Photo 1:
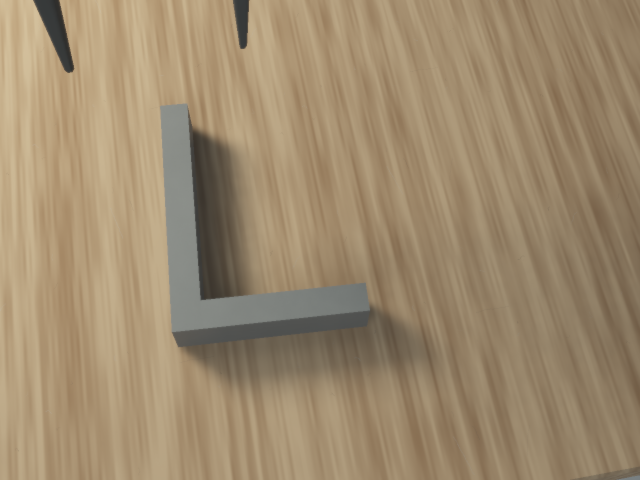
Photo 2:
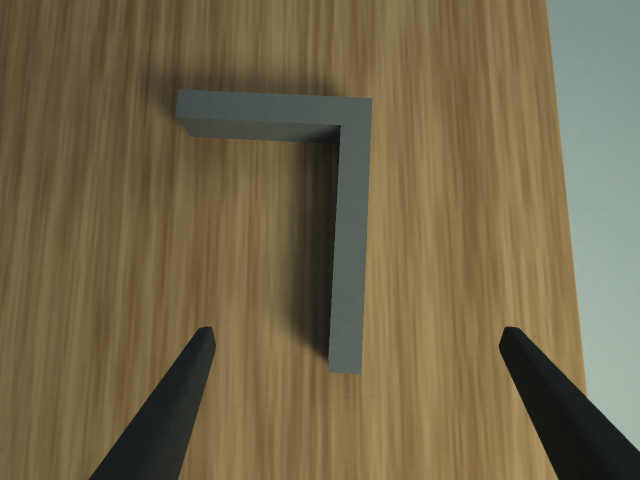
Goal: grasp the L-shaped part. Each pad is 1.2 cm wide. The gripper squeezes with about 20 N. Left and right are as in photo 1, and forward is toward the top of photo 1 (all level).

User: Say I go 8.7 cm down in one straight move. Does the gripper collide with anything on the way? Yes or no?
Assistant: No
